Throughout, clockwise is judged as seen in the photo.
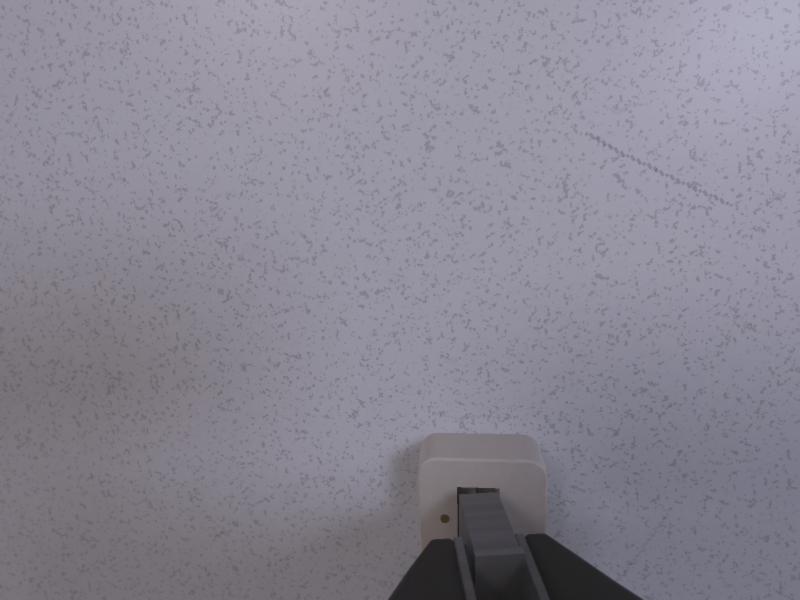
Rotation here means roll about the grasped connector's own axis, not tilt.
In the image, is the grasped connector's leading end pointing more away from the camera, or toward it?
away
